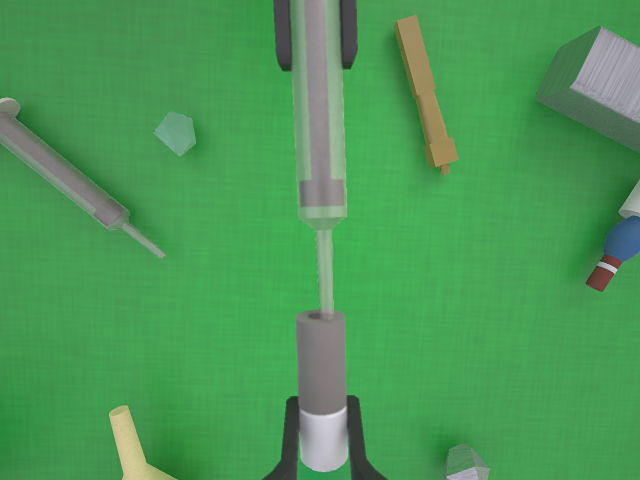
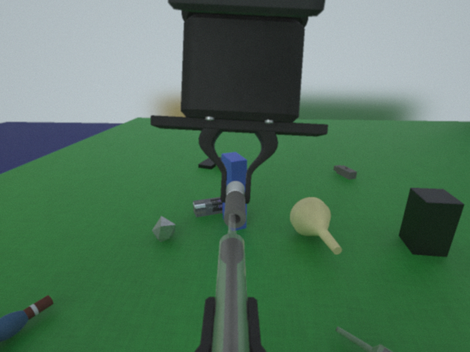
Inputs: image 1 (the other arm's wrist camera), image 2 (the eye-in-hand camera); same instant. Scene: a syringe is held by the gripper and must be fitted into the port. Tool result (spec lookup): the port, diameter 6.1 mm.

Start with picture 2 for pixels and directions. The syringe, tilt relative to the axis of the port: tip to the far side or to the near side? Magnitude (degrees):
0°
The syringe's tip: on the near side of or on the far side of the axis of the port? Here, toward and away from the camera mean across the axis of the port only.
Near side
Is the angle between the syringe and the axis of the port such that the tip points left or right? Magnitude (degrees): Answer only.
1° left
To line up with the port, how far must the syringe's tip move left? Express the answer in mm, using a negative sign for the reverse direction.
-2
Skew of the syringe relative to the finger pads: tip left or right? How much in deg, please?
0°
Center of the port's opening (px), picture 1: [320, 315]
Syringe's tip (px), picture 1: [326, 317]
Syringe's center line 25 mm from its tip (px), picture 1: [322, 213]
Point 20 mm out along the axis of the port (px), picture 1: [317, 235]
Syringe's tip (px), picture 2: [232, 215]
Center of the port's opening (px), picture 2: [235, 218]
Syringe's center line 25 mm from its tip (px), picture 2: [231, 244]
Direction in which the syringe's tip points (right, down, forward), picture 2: [0.00, -0.40, 0.92]
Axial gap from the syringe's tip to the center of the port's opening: 0 mm
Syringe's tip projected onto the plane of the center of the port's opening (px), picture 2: [232, 215]
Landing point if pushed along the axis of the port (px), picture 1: [326, 318]
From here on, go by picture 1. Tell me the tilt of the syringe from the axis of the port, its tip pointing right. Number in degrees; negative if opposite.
1
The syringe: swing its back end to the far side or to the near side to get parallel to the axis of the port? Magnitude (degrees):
0°
